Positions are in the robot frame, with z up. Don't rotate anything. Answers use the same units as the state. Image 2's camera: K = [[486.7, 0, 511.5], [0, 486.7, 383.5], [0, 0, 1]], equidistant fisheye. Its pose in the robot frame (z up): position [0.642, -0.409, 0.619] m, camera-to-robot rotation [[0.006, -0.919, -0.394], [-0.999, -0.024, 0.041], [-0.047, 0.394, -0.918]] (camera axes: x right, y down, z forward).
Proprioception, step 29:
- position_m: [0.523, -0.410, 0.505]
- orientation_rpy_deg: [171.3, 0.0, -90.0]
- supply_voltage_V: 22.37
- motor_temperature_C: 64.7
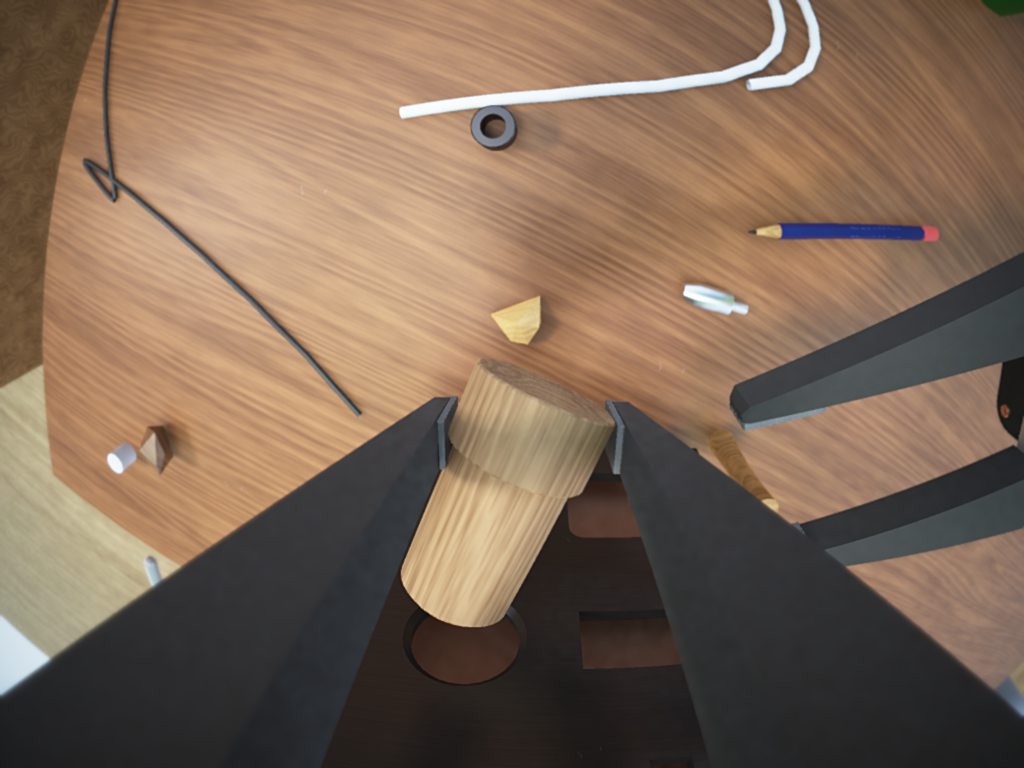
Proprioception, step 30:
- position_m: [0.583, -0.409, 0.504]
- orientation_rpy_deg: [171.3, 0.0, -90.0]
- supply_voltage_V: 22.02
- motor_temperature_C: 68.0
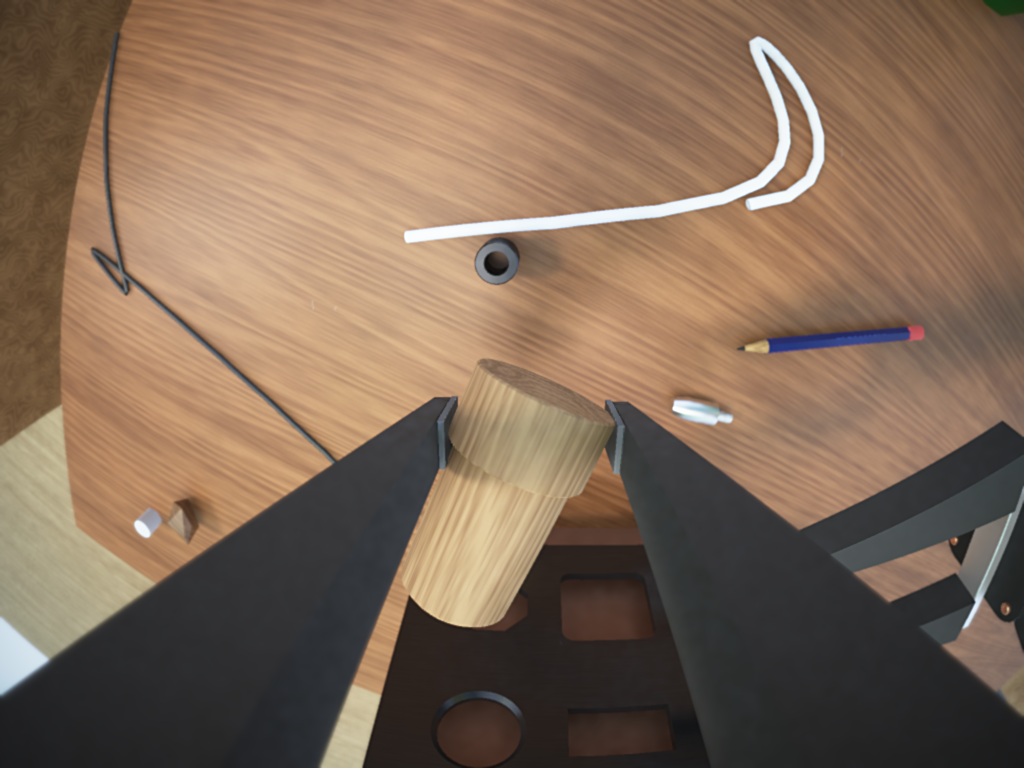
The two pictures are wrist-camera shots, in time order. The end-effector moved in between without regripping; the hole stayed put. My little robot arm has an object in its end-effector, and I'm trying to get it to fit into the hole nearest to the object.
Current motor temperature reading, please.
68.0 C
